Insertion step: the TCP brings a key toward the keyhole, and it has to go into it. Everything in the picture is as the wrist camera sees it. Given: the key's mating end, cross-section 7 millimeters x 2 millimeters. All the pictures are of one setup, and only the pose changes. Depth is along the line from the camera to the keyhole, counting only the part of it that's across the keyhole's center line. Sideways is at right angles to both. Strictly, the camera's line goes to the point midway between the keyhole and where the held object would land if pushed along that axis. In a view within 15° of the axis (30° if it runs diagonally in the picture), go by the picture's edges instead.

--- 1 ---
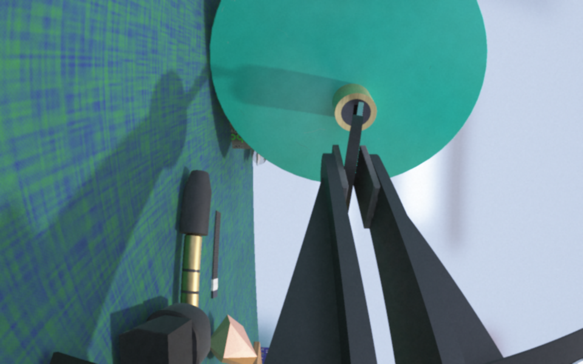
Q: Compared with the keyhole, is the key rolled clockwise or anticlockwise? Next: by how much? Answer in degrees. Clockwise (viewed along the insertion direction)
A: 1° anticlockwise
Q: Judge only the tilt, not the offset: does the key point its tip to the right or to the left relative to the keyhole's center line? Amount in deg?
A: 12° right
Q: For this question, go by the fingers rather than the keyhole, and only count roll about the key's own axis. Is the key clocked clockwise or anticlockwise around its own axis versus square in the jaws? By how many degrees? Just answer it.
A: 0°
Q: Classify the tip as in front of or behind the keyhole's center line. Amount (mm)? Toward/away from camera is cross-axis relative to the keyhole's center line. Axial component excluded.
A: 3.0 mm in front
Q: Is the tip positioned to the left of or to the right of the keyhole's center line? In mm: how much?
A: 3.0 mm right
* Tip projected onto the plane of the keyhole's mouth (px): (360, 104)
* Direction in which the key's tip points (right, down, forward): [0.25, -0.60, 0.76]

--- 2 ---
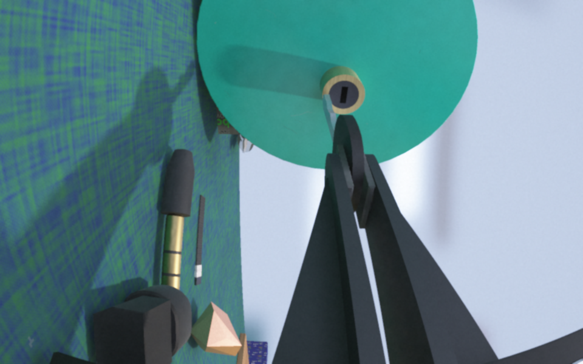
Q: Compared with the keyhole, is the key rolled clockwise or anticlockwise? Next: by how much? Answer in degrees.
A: 2° anticlockwise
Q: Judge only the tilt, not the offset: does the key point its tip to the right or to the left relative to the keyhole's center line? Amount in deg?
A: 1° left
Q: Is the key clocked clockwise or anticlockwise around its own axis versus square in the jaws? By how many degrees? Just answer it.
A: 0°
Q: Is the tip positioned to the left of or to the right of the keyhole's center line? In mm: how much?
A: 7.8 mm left
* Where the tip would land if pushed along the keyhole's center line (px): (324, 95)
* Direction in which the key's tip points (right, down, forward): [-0.05, -0.66, 0.75]

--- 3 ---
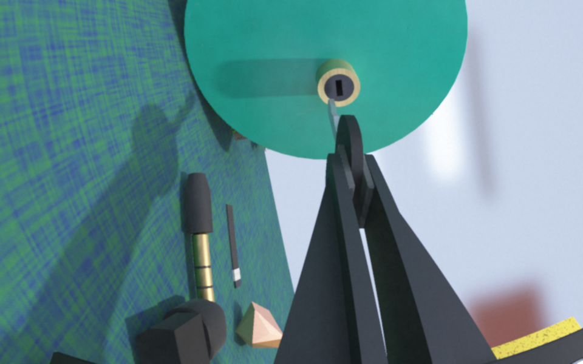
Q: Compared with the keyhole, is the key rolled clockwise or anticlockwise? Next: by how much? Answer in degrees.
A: 10° clockwise
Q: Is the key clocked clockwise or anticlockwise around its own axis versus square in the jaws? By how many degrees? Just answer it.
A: 0°
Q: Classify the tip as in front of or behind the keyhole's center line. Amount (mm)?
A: 2.7 mm behind
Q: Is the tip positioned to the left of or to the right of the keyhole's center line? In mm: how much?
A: 5.5 mm left
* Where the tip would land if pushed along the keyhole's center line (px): (328, 97)
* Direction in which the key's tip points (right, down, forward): [-0.01, -0.62, 0.78]

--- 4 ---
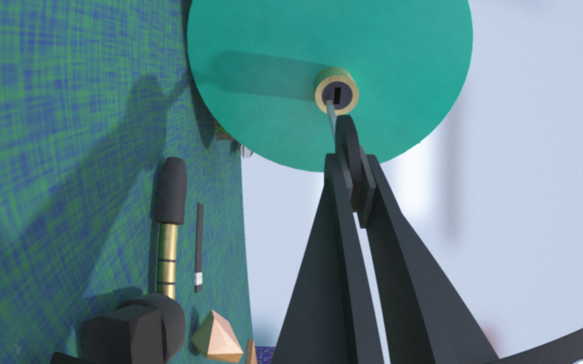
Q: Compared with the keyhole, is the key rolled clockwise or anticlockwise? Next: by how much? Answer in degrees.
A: 4° anticlockwise
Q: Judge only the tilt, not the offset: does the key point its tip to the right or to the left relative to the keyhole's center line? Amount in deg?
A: 1° left
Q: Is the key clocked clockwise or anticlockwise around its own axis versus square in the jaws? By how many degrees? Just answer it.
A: 4° anticlockwise
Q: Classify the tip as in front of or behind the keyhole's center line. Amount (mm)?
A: 2.2 mm behind
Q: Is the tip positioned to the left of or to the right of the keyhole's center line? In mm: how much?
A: 4.5 mm left
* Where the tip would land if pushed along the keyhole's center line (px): (328, 103)
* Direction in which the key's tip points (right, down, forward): [-0.02, -0.61, 0.79]

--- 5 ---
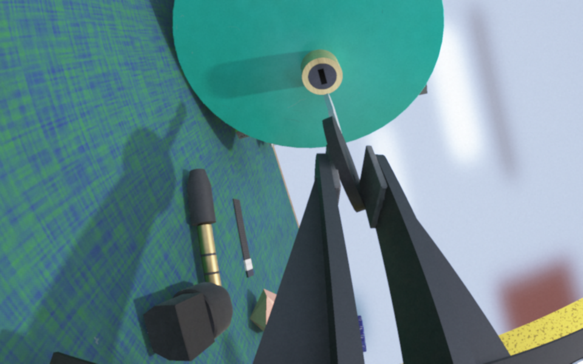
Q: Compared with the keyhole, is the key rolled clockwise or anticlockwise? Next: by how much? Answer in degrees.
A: 9° anticlockwise
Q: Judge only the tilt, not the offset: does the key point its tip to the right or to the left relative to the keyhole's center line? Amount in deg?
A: 0°
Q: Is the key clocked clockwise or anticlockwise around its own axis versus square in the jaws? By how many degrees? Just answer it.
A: 26° anticlockwise
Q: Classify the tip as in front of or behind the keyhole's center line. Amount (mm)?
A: 3.0 mm behind
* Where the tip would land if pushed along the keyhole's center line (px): (323, 82)
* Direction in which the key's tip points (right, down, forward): [-0.03, -0.67, 0.74]
